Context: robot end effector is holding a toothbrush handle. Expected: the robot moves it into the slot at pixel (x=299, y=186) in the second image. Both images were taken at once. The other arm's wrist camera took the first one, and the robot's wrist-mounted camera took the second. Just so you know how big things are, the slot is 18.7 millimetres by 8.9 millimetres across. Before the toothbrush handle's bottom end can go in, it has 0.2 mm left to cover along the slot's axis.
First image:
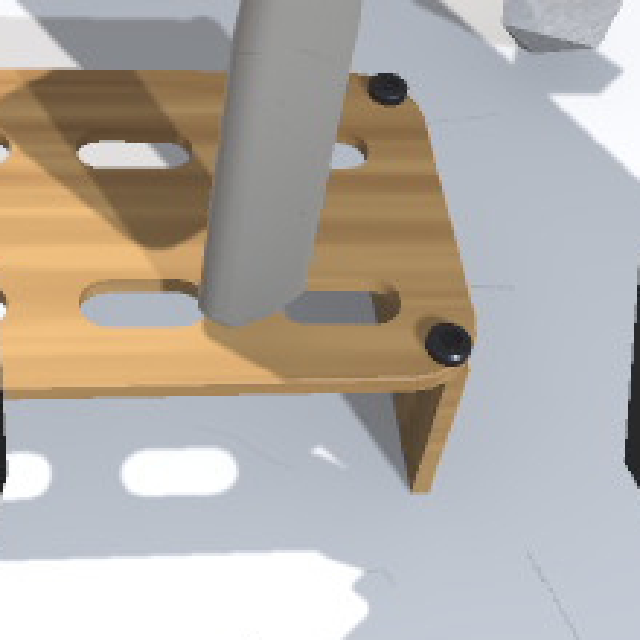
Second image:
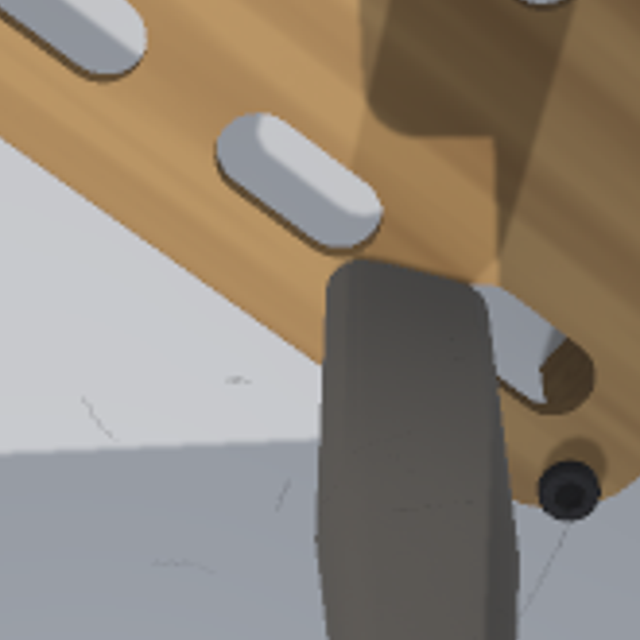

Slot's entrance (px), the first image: (143,303)
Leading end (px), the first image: (248,310)
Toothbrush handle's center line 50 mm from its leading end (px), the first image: (293,47)
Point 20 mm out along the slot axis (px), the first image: (151,208)
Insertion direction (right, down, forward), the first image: [-0.11, 0.70, 0.70]
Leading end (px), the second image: (407,288)
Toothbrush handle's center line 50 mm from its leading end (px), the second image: (417,531)
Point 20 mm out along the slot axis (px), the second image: (291,263)
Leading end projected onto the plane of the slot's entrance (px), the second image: (406,287)
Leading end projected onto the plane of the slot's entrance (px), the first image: (248,311)
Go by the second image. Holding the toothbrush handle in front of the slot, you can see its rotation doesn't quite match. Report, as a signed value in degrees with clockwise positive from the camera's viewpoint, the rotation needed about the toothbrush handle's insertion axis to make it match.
+24 degrees
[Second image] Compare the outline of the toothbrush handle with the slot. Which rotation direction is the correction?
Clockwise
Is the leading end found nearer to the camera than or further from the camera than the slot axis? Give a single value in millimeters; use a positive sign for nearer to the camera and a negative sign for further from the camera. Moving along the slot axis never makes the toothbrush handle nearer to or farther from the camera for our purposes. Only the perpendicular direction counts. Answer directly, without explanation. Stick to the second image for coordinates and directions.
-10.2
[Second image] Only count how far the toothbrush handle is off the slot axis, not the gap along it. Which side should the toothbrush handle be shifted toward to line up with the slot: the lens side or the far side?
the lens side
